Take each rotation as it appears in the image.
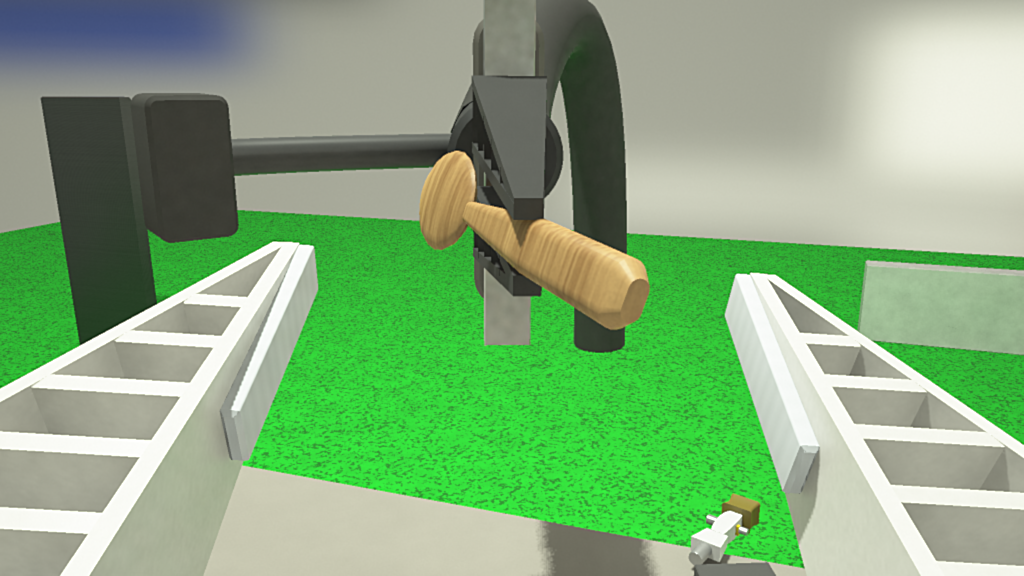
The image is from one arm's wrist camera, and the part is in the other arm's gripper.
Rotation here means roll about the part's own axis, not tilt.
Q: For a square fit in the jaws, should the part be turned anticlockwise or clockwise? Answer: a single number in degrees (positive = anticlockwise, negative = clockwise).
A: 19
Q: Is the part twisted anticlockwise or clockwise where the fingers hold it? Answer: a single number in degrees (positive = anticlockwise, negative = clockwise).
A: -19
